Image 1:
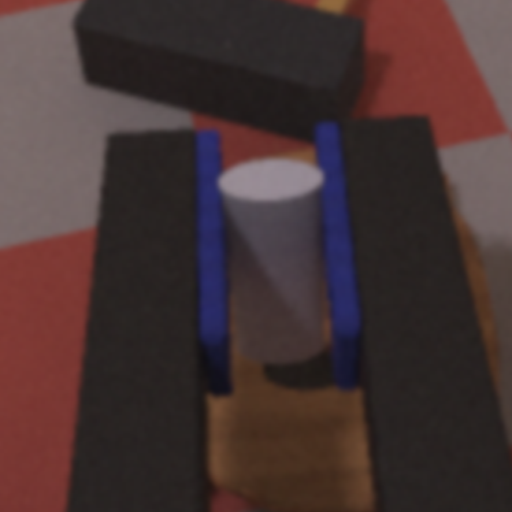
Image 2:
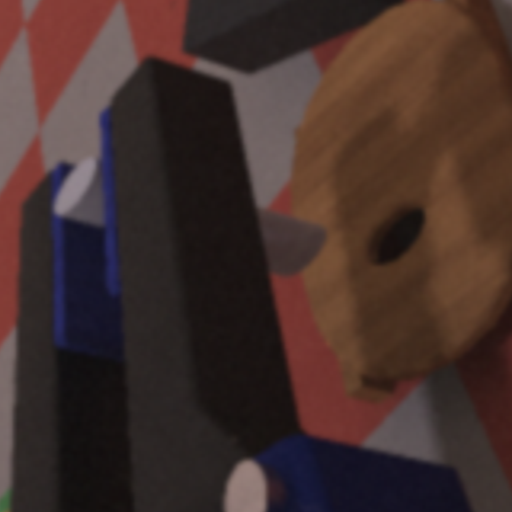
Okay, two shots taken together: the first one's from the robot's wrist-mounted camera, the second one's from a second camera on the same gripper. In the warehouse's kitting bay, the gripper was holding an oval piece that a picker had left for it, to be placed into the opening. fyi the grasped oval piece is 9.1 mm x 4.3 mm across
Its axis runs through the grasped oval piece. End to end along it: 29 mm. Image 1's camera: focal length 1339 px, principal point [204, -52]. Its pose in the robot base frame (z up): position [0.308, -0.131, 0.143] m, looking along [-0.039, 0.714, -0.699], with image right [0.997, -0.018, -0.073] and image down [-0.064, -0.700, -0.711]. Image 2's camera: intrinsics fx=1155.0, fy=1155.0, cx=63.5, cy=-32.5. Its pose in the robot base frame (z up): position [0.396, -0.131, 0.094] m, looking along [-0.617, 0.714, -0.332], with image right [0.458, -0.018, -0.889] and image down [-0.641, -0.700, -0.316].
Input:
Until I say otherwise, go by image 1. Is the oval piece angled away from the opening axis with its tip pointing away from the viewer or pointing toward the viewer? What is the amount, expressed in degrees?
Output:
0 degrees
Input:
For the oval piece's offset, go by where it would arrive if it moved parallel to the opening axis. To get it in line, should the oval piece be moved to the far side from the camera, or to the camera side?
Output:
To the far side from the camera, 4 mm.
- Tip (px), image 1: [281, 344]
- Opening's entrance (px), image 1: [309, 365]
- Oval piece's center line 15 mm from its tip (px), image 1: [276, 264]
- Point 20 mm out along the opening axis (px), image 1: [306, 266]
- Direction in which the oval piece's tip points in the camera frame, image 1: [0.07, 0.71, 0.70]
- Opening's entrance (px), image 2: [393, 234]
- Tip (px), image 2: [302, 251]
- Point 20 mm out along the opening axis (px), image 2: [248, 190]
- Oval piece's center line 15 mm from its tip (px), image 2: [187, 218]
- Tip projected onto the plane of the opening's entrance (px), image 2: [383, 274]
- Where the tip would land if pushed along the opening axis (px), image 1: [284, 397]
